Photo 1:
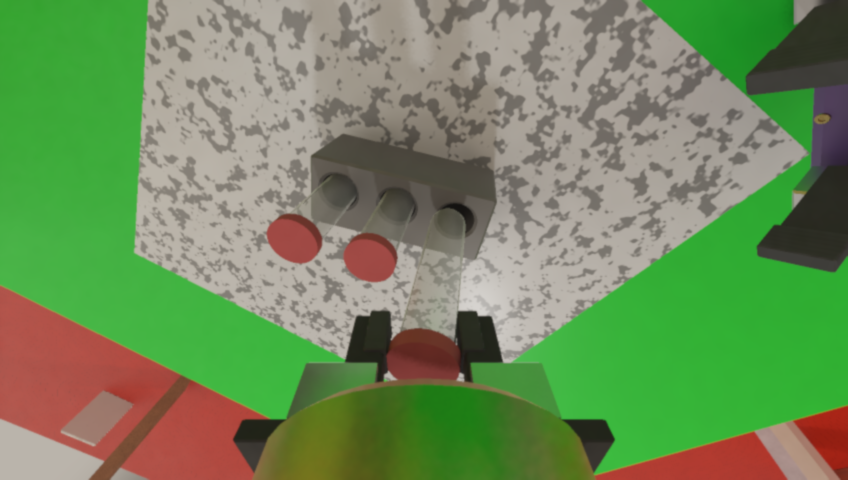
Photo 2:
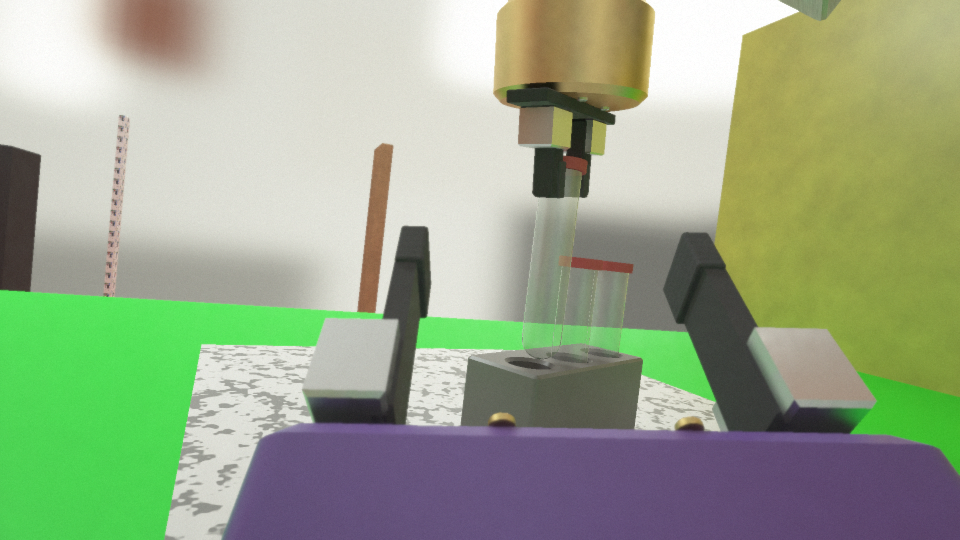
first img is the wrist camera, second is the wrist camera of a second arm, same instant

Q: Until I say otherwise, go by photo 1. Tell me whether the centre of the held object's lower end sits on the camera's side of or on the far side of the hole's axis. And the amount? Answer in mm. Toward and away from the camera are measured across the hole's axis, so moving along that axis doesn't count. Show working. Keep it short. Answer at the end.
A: Photo 1: tip at [449, 218], hole at [455, 221]
Photo 2: tip at [539, 358], hole at [529, 362]
Let g be the gap along the axis, d the offset away from photo 1's camera, and s the offset to the right in photo 1
s ≈ -4.5 mm
In photo 1 it looks -1.5 mm out along the axis: 0.49 g + 0.87 d + 0.02 s = -1.5
In photo 2 it looks 3.2 mm out along the axis: 0.98 g + 0.1 d - 0.18 s = 3.2
Solving: g = 2.8 mm, d = -3.2 mm
Answer: 3.2 mm to the camera's side
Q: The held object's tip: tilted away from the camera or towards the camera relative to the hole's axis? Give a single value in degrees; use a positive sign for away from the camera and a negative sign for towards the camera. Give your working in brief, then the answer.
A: Tip at [449, 218]
50 mm back along its center line: [440, 263]
If it were straight, that would be at [440, 263]
The difference has a component of 0.0 px towards the camera
At about 1.52 px/mm, that's 0.0 / 1.52 = 0.0 mm
Its tail end leans asin(0.0 / 50) = 0° that way
Answer: 0
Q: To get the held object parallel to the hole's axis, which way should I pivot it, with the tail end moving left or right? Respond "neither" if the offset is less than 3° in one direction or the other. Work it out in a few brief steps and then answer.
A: Tip at [449, 218]
50 mm back along its center line: [440, 263]
If it were straight, that would be at [440, 263]
The difference has a component of 0.0 px right
At about 1.91 px/mm, that's 0.0 / 1.91 = 0.0 mm
Its tail end leans asin(0.0 / 50) = 0° that way
Answer: neither
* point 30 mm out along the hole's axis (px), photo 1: [451, 246]
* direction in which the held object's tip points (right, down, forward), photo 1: [0.15, -0.53, 0.83]
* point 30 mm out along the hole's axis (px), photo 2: [536, 310]
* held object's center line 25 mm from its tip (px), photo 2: [544, 315]
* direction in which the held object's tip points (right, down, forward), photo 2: [-0.11, 0.99, 0.04]
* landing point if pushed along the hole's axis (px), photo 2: [538, 363]
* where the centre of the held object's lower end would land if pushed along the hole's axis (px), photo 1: [449, 216]
